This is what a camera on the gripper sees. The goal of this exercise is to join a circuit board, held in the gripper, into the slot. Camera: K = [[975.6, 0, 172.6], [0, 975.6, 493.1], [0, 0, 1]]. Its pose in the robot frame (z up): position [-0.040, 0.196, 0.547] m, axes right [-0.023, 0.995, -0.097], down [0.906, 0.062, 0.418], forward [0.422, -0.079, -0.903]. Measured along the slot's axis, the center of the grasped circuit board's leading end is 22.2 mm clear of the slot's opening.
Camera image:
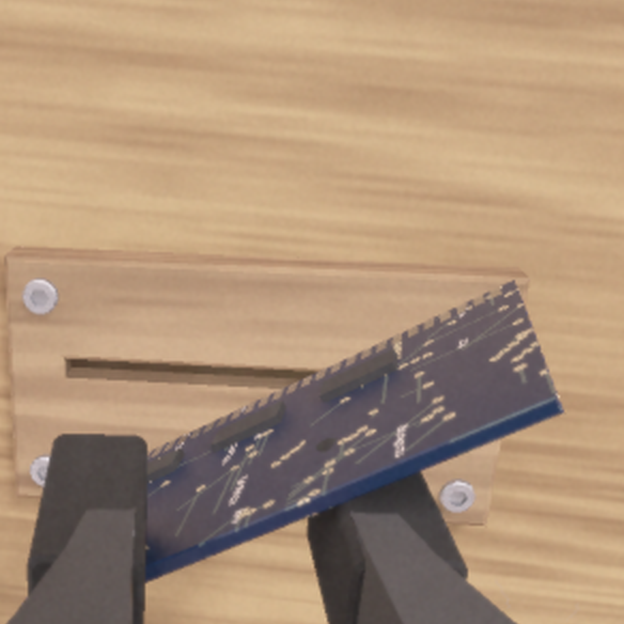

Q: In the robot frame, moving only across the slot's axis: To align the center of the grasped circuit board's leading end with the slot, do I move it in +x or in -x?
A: +x
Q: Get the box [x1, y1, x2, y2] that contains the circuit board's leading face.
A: [129, 282, 513, 470]
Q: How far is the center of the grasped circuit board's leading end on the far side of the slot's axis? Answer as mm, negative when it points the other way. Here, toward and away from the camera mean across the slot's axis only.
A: -6.5
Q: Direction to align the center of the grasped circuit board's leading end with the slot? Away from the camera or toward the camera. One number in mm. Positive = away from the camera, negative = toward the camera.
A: 6.5
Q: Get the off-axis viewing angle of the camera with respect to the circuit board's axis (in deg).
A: 19
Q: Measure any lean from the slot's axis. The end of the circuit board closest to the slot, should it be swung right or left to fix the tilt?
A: It should be swung left.
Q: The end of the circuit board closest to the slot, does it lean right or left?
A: It leans right.
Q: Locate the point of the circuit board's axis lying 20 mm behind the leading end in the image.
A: (284, 441)
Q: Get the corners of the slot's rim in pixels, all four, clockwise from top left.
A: (63, 359), (438, 378), (435, 398), (64, 378)
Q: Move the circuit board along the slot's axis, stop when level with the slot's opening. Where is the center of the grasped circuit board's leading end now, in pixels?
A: (301, 336)
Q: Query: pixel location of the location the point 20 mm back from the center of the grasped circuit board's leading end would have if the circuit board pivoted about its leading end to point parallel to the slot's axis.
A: (310, 443)
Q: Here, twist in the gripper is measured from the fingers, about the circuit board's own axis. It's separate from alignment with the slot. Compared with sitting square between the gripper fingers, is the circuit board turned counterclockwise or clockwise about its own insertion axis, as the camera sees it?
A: Counterclockwise
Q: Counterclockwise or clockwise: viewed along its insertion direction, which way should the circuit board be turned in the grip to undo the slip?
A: It should be turned clockwise in the grip.
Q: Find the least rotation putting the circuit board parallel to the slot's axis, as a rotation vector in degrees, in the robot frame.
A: [-8, 0, 0]
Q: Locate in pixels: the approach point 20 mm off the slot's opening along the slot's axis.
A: (243, 426)
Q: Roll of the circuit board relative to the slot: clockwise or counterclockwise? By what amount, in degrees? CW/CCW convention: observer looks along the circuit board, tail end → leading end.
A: 32° counterclockwise
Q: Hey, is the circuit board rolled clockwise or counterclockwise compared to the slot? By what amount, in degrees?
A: 32° counterclockwise
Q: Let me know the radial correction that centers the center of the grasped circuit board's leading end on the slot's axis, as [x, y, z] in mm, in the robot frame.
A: [6.9, -7.5, 0.0]
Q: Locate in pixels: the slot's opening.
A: (247, 378)
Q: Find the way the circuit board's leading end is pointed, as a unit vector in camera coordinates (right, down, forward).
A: [0.23, -0.41, 0.88]
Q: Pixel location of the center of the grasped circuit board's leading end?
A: (305, 384)
